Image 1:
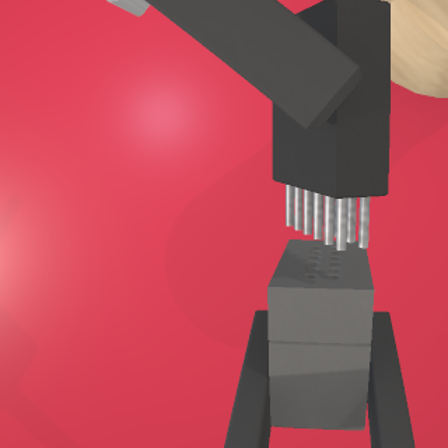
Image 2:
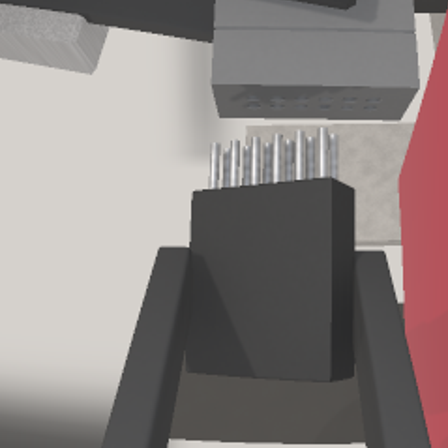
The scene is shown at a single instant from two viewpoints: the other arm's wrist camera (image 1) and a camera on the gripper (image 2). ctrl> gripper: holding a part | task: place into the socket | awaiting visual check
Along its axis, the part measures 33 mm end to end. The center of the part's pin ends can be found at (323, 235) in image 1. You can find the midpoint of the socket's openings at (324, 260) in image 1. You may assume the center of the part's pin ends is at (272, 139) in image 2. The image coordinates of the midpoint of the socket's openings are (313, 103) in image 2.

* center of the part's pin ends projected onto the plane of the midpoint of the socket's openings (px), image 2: (273, 102)
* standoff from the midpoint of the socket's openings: 6 mm
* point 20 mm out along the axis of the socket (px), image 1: (326, 139)
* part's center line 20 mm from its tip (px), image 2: (270, 279)
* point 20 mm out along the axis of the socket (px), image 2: (313, 239)
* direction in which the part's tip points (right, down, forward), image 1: [-0.01, 0.98, 0.20]
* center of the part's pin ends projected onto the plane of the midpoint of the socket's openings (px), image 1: (322, 270)
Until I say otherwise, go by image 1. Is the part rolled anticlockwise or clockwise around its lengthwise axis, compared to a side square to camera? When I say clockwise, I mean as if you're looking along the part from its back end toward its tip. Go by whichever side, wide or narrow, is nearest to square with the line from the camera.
anticlockwise
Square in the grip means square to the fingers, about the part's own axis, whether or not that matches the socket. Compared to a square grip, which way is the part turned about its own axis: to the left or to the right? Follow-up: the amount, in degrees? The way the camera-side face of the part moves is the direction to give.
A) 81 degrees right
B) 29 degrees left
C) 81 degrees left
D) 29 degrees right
D
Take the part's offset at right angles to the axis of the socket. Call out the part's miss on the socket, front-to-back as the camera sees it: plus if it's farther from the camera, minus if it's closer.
-6 mm
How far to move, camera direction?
6 mm away from the camera.
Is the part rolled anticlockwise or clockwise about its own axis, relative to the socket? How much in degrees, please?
29 degrees anticlockwise
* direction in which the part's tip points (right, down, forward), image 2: [0.03, -0.96, 0.29]
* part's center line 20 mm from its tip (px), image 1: (325, 102)
